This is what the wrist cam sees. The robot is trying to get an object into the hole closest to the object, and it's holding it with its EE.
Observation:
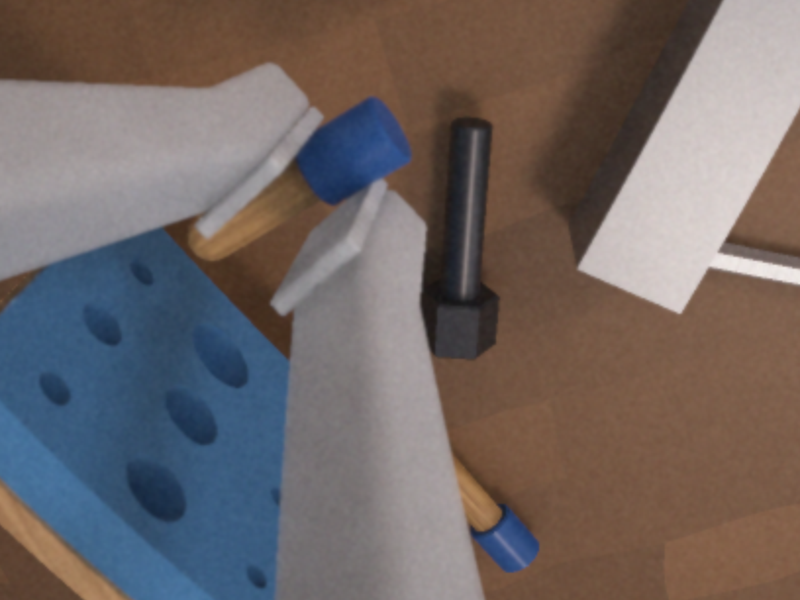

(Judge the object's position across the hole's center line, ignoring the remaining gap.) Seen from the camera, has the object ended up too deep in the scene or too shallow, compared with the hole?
Too deep

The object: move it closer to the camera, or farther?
Closer

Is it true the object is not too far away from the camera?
No

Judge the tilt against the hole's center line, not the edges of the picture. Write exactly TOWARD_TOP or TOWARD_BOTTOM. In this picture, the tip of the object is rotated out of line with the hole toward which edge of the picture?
TOWARD_TOP

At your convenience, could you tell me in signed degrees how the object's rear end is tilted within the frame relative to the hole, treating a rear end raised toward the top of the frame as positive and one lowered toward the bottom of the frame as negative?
-8°

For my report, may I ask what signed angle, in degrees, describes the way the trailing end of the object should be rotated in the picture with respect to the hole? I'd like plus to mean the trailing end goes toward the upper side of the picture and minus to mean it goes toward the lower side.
+8°
